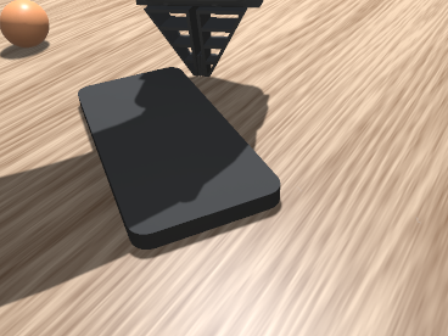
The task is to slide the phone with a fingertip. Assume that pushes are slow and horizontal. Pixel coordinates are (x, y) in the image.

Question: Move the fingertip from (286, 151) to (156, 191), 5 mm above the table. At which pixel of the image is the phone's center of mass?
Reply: (161, 135)

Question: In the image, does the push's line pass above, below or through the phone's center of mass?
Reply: Below it

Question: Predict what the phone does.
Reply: It slides, and turns clockwise by about 35° (seen from above).
